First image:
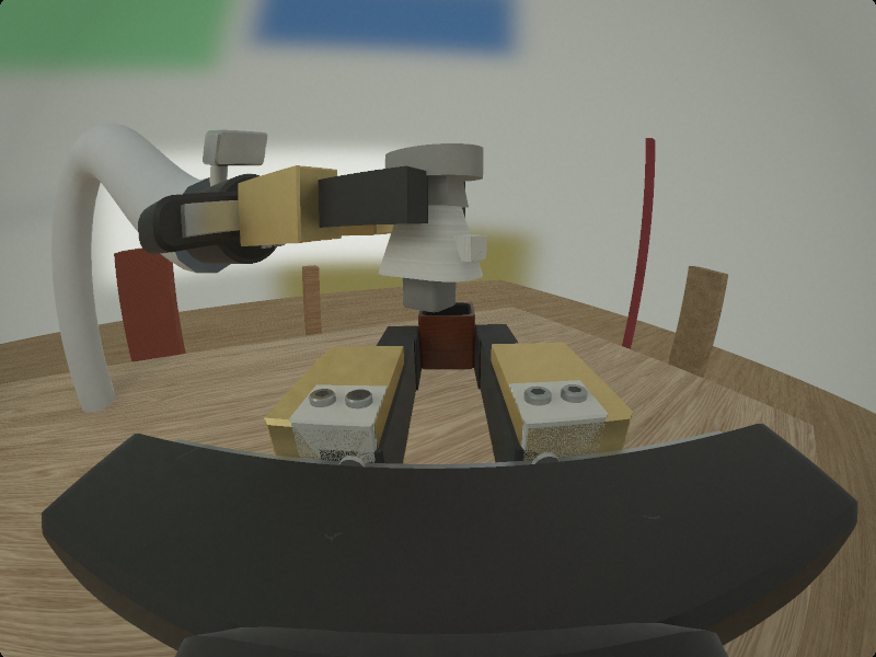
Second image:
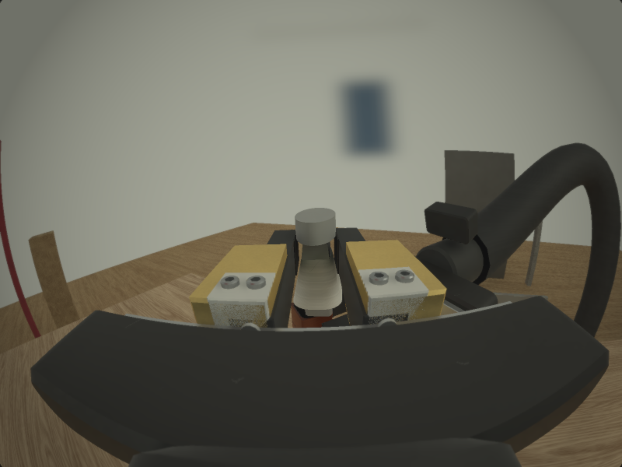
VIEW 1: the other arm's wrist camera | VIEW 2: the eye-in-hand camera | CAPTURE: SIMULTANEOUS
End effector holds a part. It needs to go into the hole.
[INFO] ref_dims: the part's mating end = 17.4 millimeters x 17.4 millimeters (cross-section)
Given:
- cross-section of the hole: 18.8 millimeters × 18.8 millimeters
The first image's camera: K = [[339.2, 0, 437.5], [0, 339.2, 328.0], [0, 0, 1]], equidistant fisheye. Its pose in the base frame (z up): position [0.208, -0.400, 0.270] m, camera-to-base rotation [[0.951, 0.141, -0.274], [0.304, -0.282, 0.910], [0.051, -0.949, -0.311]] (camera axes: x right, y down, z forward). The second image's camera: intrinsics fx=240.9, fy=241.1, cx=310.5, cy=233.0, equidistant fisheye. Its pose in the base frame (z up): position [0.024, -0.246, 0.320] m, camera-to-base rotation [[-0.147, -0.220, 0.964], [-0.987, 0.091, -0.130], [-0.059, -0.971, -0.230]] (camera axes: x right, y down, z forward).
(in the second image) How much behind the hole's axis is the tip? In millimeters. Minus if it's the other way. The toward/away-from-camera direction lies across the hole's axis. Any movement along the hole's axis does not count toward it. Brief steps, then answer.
The second image: tip at [319, 309], hole at [311, 307]
The first image: tip at [429, 305], hole at [447, 308]
Let g be the gap along the axis, d the offset away from the second image's camera, and s the offset to the right in the second image
s ≈ 5.8 mm
In the second image it looks -1.4 mm out along the axis: 0.82 g + 0.57 d - 0.01 s = -1.4
In the first image it looks -7.4 mm across the axis (right is positive): 0.9 d - 0.43 s = -7.4
Solving: g = 2.2 mm, d = -5.5 mm
Answer: -5.5
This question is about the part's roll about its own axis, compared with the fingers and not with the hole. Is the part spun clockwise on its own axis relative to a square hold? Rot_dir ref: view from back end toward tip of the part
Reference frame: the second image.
Yes
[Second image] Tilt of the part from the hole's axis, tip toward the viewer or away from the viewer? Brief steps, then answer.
If it were straight, the part would be seen about 54° from end-on
It's seen about 57° from end-on
Its back end leans 57 - 54 = 3° away from the viewer, so its tip points toward the viewer
Answer: Toward
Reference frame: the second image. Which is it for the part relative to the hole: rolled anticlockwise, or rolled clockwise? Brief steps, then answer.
Across its tip, its midline runs from [307, 309] to [331, 309]
Matched to the hole, that would run from [308, 312] to [330, 306]
So it's rolled about 30° clockwise
Answer: Clockwise
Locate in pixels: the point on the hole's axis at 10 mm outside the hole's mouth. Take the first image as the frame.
[446, 286]
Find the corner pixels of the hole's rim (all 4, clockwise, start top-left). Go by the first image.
[426, 303], [467, 303], [469, 314], [423, 315]
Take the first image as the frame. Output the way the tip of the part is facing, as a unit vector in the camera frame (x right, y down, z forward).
[-0.01, 0.95, 0.31]
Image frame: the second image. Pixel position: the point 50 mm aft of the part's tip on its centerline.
[316, 238]
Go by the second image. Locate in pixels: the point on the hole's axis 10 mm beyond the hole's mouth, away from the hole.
[310, 295]
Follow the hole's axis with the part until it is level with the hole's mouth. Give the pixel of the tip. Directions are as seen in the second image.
[319, 311]
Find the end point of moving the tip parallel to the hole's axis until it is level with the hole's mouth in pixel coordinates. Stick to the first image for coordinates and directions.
[429, 310]
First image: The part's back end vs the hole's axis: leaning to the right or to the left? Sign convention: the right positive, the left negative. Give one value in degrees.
+2
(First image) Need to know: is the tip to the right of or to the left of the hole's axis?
Left
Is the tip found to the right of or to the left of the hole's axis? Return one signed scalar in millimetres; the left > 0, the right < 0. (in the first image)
+7.5
